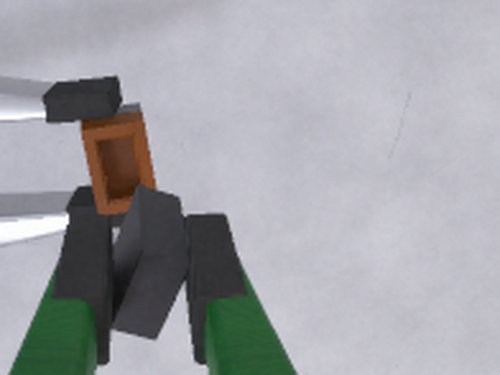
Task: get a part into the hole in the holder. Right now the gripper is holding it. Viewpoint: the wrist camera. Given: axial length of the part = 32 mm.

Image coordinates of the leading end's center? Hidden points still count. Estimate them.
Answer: (144, 225)

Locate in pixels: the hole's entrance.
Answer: (120, 169)

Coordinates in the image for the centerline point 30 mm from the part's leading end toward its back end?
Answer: (148, 294)

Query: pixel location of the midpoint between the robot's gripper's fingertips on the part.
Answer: (148, 246)

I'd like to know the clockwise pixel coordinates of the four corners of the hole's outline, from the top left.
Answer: (98, 142), (131, 136), (143, 196), (110, 201)

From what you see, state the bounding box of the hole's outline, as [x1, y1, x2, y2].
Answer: [98, 136, 143, 201]

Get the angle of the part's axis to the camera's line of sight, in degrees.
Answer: 29°

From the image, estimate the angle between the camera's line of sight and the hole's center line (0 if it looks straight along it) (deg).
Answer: 22°

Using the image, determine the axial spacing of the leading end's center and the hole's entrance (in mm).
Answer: 59.5 mm

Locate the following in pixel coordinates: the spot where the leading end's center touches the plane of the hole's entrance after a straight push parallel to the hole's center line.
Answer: (130, 146)

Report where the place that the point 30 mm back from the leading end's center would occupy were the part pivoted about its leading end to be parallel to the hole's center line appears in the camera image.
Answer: (156, 289)

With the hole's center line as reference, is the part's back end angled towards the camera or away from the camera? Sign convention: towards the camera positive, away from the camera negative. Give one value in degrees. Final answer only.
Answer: -2

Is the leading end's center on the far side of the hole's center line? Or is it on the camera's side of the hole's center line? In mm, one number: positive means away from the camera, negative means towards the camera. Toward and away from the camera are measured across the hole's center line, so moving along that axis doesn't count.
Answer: -8.0

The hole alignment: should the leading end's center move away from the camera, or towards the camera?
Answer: Away

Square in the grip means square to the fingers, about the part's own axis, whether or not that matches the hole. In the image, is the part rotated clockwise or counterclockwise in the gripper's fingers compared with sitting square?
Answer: clockwise

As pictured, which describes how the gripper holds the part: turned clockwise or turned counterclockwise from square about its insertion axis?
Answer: It's held turned clockwise from square.

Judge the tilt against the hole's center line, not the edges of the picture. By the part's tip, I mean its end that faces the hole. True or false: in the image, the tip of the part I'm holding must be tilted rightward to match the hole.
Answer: False

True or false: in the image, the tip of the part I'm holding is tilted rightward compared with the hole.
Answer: True

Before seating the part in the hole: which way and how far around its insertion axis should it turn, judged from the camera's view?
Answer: counterclockwise 29°

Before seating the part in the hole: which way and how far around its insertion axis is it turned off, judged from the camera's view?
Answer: clockwise 29°

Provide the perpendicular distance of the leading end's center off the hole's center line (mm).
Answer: 9.0 mm
